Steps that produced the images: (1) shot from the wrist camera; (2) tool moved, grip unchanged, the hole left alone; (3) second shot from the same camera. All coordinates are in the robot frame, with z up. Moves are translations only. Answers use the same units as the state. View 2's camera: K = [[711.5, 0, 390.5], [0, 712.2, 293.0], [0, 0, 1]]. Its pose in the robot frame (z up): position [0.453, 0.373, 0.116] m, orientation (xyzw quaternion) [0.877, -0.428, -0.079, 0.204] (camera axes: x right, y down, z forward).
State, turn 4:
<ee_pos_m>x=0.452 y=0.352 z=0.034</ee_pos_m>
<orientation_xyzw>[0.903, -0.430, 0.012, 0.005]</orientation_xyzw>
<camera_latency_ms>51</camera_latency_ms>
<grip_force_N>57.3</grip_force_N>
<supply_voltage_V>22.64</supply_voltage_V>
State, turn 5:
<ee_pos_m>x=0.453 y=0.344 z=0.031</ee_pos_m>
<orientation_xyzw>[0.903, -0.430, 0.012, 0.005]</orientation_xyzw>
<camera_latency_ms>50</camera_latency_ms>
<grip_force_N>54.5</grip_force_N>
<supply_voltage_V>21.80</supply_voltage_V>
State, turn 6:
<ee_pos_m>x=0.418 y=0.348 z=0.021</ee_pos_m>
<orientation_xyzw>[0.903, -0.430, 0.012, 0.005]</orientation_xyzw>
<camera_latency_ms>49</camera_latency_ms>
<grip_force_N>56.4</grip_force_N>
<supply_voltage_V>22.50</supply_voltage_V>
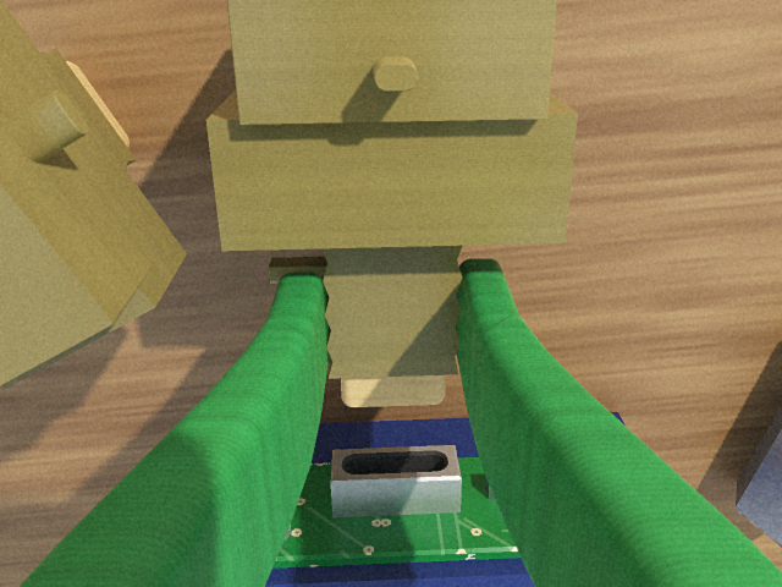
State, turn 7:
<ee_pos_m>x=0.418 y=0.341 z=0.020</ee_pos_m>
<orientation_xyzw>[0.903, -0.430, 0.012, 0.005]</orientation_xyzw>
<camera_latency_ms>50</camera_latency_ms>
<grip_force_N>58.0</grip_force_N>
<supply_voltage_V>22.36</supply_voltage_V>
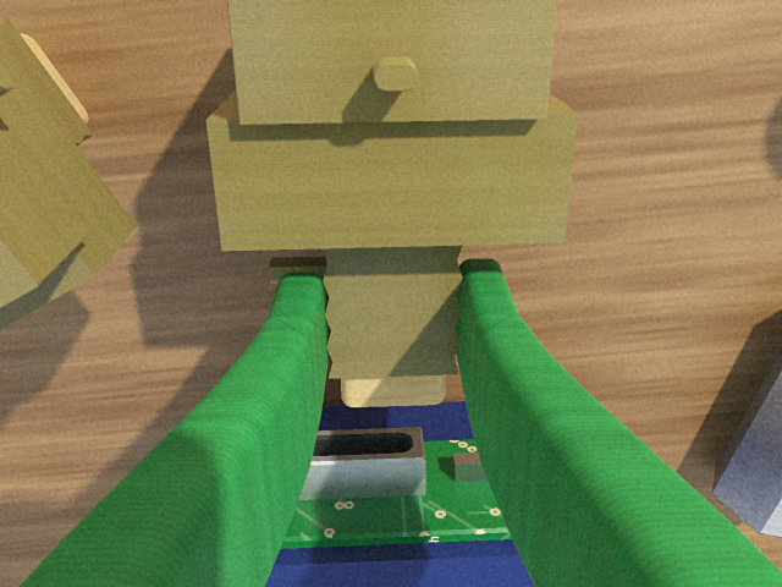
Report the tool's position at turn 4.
x=0.452 y=0.352 z=0.034

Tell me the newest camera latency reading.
50 ms

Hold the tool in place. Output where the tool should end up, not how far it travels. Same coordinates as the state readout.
x=0.418 y=0.341 z=0.020
